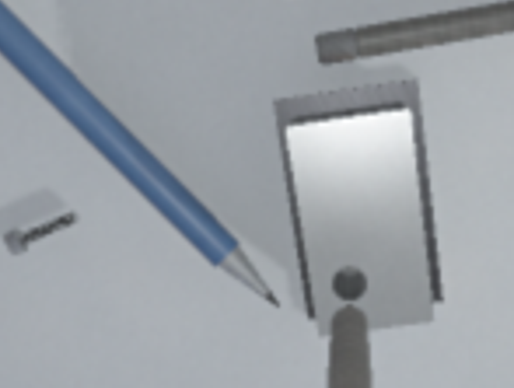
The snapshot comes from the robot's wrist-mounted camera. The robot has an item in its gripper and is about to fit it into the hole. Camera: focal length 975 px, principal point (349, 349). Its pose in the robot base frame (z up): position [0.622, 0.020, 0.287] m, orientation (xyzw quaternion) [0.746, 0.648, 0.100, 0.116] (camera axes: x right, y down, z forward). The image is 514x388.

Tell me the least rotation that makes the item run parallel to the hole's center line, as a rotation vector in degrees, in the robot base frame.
[0, 0, 0]
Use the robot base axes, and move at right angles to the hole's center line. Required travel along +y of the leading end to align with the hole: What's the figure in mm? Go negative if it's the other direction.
0
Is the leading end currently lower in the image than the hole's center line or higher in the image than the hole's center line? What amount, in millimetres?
0 mm
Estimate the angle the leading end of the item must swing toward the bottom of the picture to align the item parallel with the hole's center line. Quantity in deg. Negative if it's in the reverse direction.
0.0
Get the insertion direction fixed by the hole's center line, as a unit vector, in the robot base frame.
[0.00, 0.00, -1.00]
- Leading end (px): (349, 304)
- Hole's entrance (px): (349, 283)
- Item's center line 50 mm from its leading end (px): (349, 369)
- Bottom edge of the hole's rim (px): (349, 300)
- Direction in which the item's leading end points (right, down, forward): [0.00, -0.30, 0.95]
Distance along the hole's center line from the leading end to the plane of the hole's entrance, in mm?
Unclear from nearly end-on: about 12 to 39 mm. A side view would settle it.
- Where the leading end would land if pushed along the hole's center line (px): (349, 283)
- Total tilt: 0.0°
